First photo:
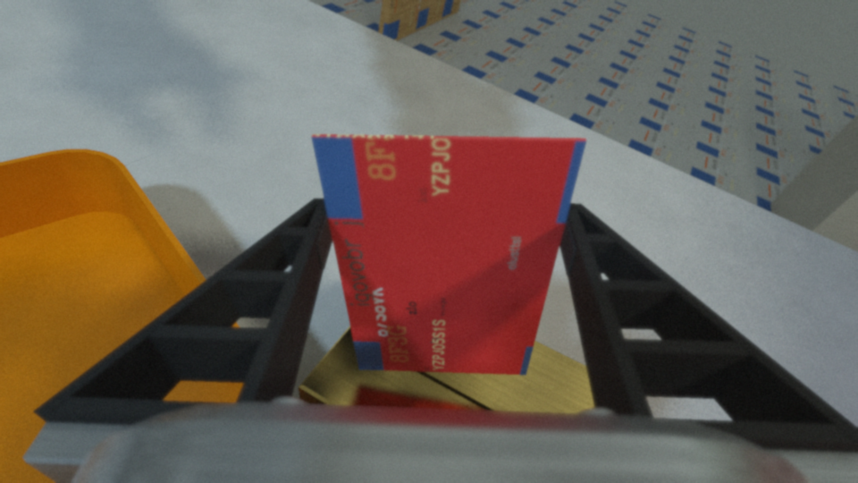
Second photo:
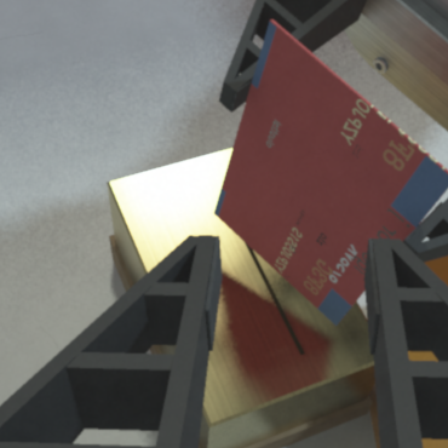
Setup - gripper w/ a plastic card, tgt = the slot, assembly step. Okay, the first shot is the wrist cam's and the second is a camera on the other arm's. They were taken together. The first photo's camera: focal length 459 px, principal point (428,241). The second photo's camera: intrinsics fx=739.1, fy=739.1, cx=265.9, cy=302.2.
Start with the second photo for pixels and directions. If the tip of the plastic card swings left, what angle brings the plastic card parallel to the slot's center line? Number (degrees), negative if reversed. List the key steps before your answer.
Tip at (274,268)
50 mm back along its center line: (316,185)
If it were straight, that would be at (295,168)
The difference has a component of 24.7 px right
At about 3.82 px/mm, that's 24.7 / 3.82 = 6.5 mm
Its back end leans asin(6.5 / 50) = 7° that way, so its tip points left
So: -7
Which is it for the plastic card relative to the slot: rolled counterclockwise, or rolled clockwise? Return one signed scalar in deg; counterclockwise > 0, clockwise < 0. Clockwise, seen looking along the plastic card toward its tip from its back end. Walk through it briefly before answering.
Across its tip, its midline runs from (217,215) to (333,322)
Matched to the slot, that would run from (244,201) to (306,339)
So it's rolled about 25° counterclockwise
So: 25
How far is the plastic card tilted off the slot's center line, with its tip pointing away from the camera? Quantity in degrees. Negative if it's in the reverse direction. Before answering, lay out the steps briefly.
Tip at (274,268)
50 mm back along its center line: (316,185)
If it were straight, that would be at (295,168)
The difference has a component of 11.0 px towards the camera
At about 2.98 px/mm, that's 11.0 / 2.98 = 3.7 mm
Its back end leans asin(3.7 / 50) = 4° that way, so its tip points away from the camera
So: 4
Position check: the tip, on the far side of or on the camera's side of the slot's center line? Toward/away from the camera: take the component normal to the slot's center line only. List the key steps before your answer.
The second photo: tip at (274,268), slot at (268,284)
The first photo: tip at (442,371), slot at (439,382)
Let g be the gap along the axis, d the offset away from the second photo's camera, and s the offset to the right in the second photo
s ≈ 1.1 mm
In the second photo it looks 5.6 mm out along the axis: 0.52 g + 0.86 d = 5.6
In the first photo it looks 3.5 mm out along the axis: 0.52 g - 0.61 d - 0.6 s = 3.5
Solving: g = 9.1 mm, d = 1.0 mm
So: far side
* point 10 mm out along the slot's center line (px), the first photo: (443,366)
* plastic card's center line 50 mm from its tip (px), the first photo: (444,264)
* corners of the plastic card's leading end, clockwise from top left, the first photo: (363,367), (521,372), (521,375), (363,370)
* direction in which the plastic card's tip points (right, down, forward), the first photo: [0.01, 0.73, 0.68]
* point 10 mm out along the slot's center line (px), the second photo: (271,269)
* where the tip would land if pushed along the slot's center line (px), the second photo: (271,282)
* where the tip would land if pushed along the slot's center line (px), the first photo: (437,385)
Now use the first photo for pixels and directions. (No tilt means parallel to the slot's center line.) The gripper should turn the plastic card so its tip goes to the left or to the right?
So the tip goes to the left.
